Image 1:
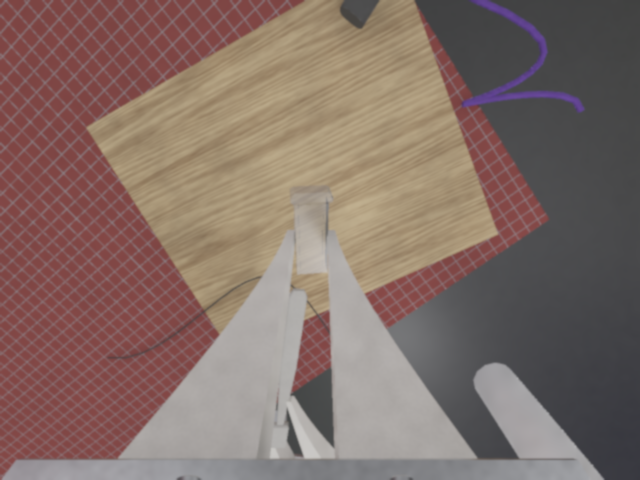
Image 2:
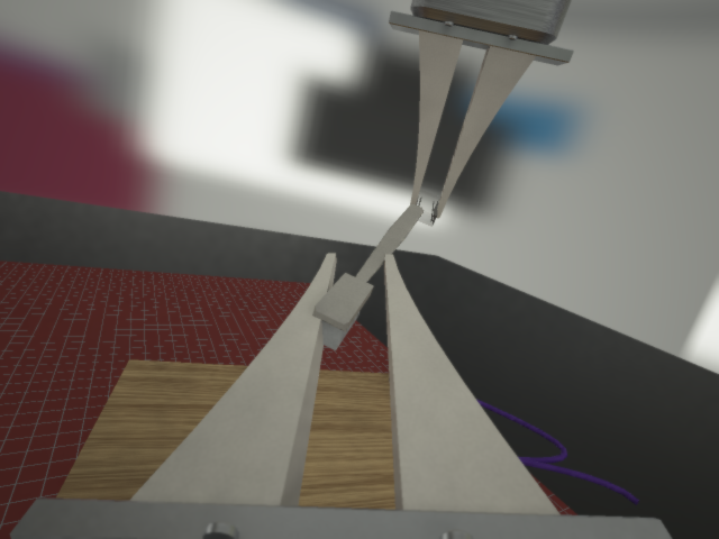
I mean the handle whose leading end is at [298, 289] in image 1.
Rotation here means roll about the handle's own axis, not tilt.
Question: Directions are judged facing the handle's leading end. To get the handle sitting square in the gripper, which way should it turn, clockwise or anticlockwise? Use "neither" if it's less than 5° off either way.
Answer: clockwise

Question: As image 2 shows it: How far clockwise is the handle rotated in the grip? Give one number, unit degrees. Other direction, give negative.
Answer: +18

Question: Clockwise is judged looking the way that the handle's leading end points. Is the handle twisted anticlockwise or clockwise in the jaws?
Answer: clockwise

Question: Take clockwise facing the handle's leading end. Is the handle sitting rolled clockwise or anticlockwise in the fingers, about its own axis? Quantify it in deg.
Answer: 18° anticlockwise
